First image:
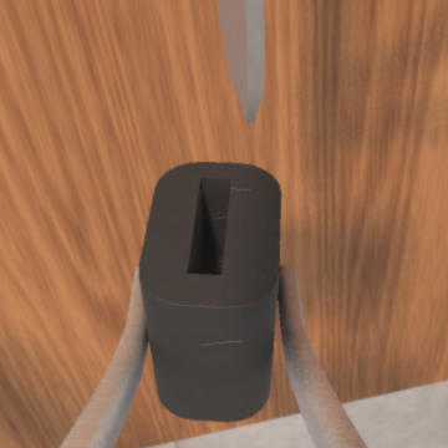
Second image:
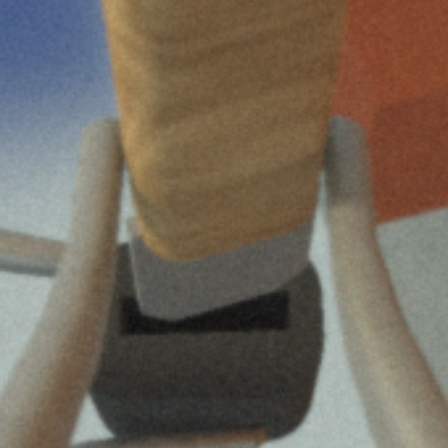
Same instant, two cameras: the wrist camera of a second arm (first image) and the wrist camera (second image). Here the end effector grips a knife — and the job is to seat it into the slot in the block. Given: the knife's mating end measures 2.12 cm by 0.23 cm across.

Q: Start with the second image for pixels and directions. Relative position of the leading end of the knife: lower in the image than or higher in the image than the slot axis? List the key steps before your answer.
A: Tip at [222, 301], slot at [204, 313]
Gap along the axis ≈ 24.2 mm
Pushed straight in, it lands at [224, 347]
Its miss has a component of 34.1 px down in the image
Scale that way ≈ 6.72 px/mm
Offset = 34.1 / 6.72 = 5.1 mm
Answer: lower

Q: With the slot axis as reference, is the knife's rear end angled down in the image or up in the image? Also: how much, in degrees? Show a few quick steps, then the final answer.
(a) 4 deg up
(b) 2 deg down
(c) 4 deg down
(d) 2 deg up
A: Tip at [222, 301]
50 mm back along its center line: [224, 142]
If it were straight, that would be at [216, 160]
The difference has a component of 18.6 px up in the image
At about 9.64 px/mm, that's 18.6 / 9.64 = 1.9 mm
Its rear end leans asin(1.9 / 50) = 2° that way, so its tip points down in the image
Answer: d

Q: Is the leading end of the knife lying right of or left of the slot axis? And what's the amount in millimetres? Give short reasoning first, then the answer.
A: Tip at [222, 301], slot at [204, 313]
Gap along the axis ≈ 24.2 mm
Pushed straight in, it lands at [224, 347]
Its miss has a component of 20.1 px right
Scale that way ≈ 6.92 px/mm
Offset = 20.1 / 6.92 = 2.9 mm
Answer: right, 2.9 mm

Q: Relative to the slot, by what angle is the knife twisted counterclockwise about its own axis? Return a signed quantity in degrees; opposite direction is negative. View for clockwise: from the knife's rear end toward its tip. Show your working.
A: Across its tip, its midline runs from [171, 316] to [273, 286]
Matched to the slot, that would run from [169, 303] to [276, 300]
So it's rolled about 15° counterclockwise
Answer: +15

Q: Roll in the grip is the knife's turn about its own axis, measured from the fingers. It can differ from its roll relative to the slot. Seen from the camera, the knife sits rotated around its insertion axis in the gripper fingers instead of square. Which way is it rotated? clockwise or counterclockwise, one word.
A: counterclockwise

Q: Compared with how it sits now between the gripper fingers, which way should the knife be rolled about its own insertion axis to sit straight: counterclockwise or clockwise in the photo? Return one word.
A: clockwise
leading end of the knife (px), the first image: [241, 97]
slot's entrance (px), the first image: [210, 223]
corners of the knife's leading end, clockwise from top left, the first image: [228, 74], [235, 73], [254, 122], [247, 123]
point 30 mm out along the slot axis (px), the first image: [205, 72]
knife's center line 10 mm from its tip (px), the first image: [239, 36]
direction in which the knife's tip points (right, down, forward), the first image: [0.05, 0.65, 0.76]
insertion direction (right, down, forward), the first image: [0.01, 0.64, 0.77]
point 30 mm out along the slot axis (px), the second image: [199, 250]
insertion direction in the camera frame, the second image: [0.00, 0.34, 0.94]
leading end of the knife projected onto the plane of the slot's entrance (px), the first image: [240, 213]

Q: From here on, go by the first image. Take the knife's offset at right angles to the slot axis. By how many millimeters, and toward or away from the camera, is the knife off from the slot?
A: 2.3 mm away from the camera.

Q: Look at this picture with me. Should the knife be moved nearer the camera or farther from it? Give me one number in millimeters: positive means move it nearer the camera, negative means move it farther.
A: +2.3 mm
